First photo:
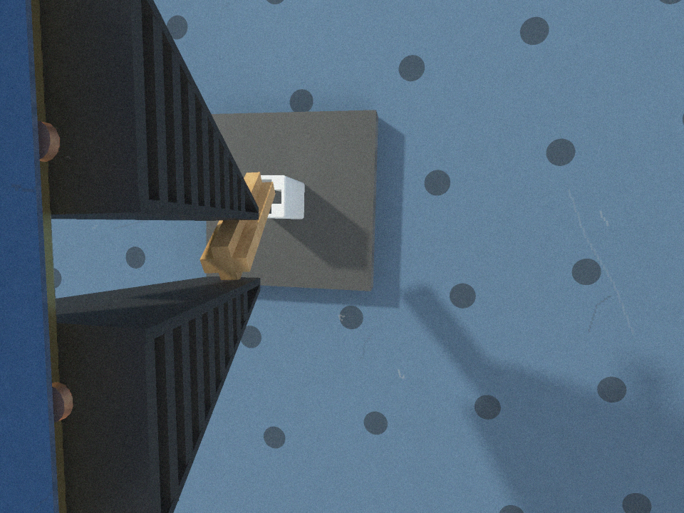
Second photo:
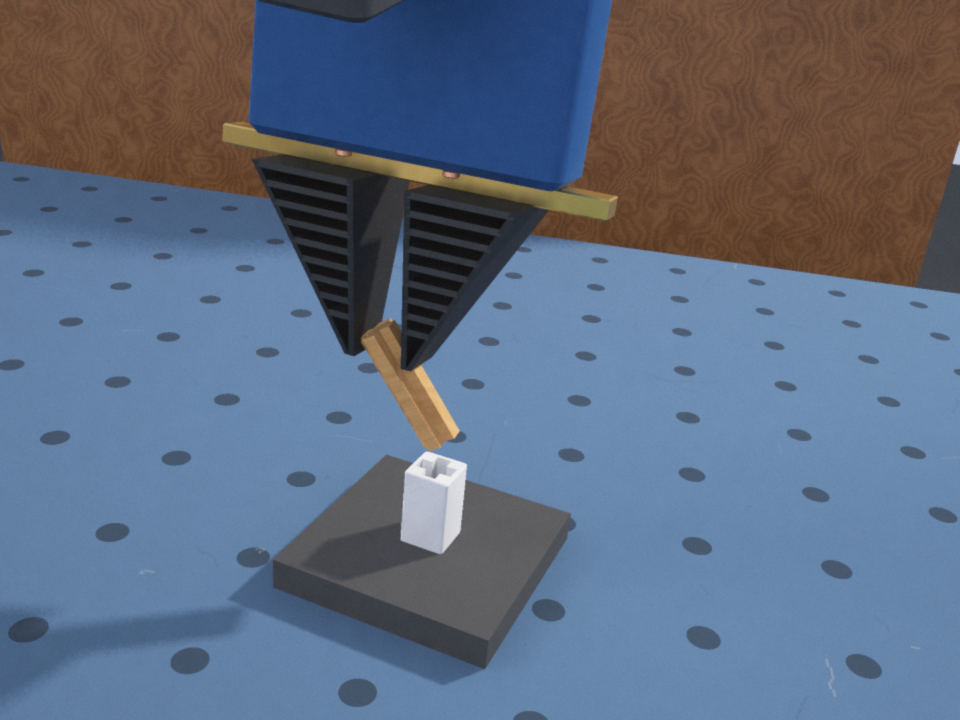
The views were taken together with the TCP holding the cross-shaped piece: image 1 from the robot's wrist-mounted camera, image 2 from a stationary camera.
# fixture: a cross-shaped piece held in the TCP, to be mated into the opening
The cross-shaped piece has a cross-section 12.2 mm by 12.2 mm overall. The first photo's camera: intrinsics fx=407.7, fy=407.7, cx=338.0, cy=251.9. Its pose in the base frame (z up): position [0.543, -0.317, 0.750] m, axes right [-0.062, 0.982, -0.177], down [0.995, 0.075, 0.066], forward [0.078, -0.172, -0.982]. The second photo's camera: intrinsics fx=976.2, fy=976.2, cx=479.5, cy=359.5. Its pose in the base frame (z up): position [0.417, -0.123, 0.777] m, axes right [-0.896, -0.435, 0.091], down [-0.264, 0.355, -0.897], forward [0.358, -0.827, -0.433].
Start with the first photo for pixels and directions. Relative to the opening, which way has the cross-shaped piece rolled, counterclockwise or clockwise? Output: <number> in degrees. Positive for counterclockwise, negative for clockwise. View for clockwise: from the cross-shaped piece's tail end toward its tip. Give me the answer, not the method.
2

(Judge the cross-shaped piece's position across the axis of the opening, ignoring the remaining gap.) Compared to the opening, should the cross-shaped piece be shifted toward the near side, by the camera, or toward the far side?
Toward the far side, 1.3 mm.

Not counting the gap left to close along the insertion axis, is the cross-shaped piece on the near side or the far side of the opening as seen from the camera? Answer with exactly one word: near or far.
near

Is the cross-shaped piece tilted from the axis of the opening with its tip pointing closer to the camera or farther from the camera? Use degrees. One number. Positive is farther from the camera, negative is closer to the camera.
15

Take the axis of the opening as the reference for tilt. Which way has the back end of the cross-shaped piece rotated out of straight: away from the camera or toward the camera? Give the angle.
Toward the camera, 15°

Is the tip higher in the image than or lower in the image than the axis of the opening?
higher

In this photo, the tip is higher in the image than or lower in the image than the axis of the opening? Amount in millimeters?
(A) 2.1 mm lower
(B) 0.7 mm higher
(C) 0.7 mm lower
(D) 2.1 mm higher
D
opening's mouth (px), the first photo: (264, 196)
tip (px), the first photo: (256, 188)
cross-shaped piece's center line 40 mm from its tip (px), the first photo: (227, 260)
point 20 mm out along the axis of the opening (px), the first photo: (243, 192)
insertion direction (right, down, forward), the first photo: [0.18, -0.07, 0.98]
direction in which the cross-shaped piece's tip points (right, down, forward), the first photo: [0.04, -0.60, 0.80]
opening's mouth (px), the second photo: (436, 467)
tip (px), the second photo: (441, 439)
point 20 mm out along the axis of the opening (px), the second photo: (440, 414)
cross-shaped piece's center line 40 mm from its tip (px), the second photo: (380, 334)
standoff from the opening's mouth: 12.3 mm
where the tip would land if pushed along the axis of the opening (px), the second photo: (439, 471)
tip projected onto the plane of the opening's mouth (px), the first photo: (269, 191)

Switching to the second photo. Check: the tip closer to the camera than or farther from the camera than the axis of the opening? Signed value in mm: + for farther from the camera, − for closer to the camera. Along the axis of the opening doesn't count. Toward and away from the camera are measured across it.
-2.2

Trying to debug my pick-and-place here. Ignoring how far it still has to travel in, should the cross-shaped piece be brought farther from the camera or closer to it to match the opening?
Farther

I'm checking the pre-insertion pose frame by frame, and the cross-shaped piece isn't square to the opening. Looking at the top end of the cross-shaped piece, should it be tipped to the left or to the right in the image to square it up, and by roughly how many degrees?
To the right, about 33°

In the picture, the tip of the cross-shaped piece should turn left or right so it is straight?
left
